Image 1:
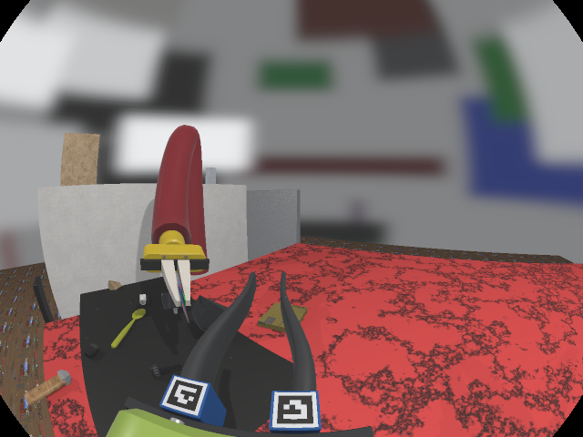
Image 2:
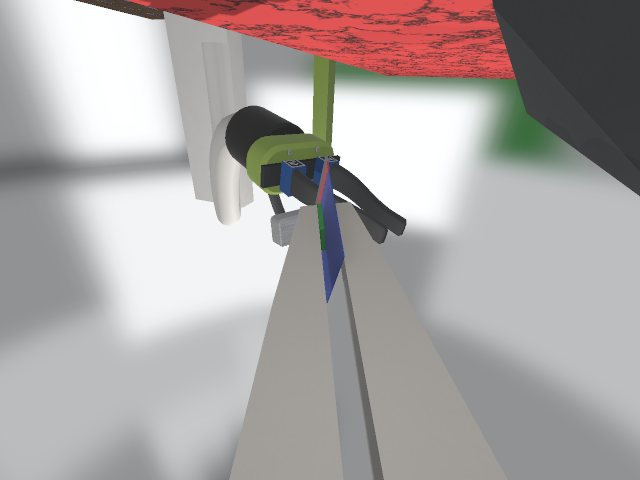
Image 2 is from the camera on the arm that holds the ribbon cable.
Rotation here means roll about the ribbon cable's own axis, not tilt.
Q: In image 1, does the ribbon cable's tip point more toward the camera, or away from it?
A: Toward
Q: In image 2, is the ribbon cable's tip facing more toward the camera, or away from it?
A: Away
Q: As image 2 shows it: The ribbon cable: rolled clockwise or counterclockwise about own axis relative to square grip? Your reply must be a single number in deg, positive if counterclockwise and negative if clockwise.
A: -13.3
